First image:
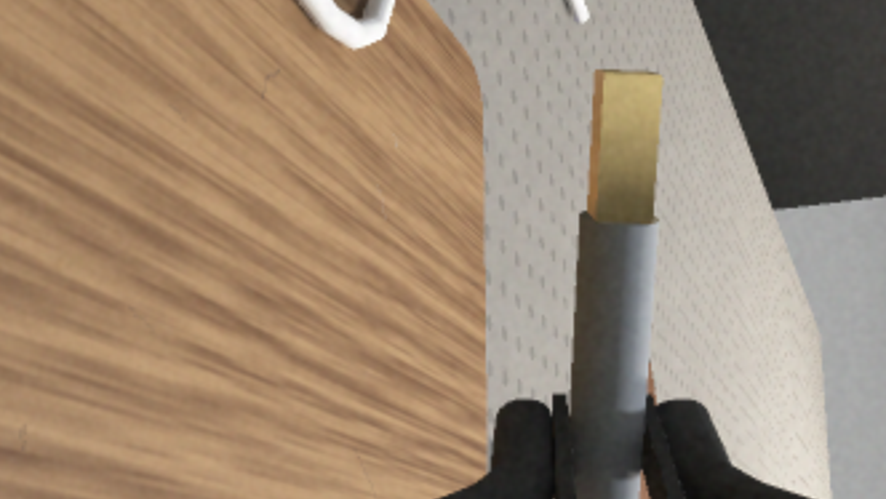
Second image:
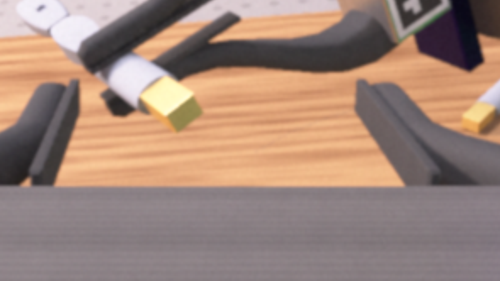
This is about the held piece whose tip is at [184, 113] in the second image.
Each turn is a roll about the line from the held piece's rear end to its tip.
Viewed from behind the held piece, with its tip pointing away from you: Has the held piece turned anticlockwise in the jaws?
No
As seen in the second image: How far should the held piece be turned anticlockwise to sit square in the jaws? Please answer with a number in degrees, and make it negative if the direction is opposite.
-4
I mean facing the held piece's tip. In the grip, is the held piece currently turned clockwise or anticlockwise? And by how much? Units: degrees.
Anticlockwise, 4 deg
